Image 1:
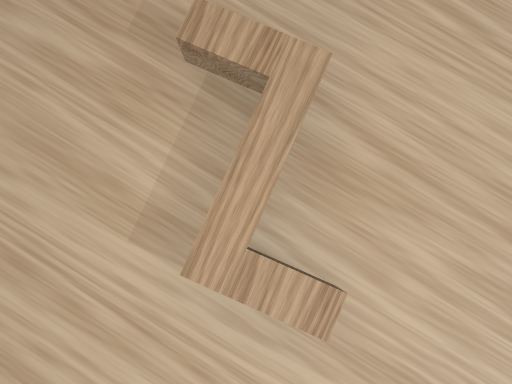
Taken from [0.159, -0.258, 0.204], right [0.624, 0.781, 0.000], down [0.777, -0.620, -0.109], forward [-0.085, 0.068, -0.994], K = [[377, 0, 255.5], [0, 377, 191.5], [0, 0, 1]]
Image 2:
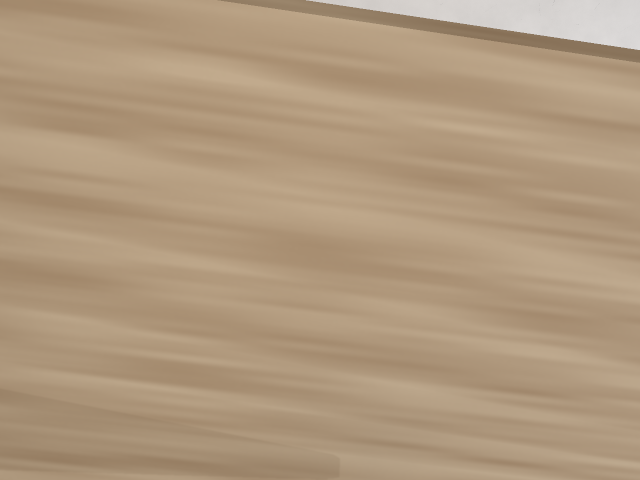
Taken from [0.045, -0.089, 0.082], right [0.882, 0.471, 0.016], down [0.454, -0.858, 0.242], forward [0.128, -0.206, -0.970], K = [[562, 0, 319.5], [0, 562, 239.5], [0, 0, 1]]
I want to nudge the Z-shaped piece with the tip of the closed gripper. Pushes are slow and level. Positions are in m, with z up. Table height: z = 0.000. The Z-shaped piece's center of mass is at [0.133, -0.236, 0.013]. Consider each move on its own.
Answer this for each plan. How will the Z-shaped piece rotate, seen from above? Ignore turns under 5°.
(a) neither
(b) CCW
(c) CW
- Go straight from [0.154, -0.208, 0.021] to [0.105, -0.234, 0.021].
b
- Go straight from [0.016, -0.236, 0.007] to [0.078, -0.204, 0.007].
c
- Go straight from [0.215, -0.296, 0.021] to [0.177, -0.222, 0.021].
b
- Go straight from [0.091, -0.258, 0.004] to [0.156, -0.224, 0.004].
a
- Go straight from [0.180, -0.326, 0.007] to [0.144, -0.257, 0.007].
a
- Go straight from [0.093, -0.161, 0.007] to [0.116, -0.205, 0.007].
a
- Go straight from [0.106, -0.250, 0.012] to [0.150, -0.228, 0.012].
a
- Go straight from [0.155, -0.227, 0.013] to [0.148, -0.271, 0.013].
c
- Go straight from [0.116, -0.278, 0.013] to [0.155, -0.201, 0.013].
b
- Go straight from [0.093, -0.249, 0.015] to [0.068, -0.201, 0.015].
c
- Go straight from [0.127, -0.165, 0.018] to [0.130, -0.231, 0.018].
b
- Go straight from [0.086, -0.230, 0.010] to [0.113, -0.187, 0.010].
c
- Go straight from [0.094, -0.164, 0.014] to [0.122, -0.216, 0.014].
a
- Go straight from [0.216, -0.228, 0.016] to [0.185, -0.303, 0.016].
c
